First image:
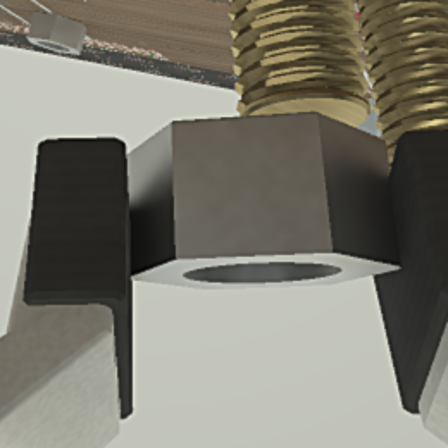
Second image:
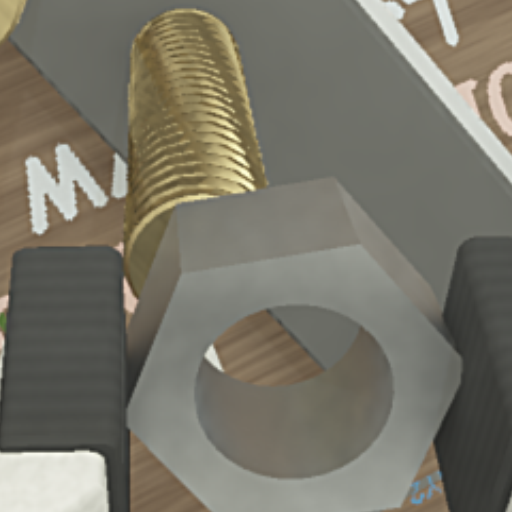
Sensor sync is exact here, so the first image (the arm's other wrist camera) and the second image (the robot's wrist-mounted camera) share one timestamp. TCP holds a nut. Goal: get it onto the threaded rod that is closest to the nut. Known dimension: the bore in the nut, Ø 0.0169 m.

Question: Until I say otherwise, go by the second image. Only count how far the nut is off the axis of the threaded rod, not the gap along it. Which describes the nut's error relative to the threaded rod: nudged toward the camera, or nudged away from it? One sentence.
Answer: It's nudged away from the camera.
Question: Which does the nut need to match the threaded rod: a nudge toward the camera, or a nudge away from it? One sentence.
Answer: It needs a nudge toward the camera.
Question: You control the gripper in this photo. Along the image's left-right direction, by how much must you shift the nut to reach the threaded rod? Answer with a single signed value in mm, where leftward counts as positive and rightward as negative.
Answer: +6.5 mm
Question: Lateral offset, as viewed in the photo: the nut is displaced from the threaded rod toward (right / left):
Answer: Right
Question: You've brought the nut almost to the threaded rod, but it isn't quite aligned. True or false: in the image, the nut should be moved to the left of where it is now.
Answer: True
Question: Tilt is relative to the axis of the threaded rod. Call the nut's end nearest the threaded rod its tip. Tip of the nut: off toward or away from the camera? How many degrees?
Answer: Away, 4°
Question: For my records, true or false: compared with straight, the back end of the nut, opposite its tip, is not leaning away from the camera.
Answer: True
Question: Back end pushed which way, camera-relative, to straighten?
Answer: Away from the camera.
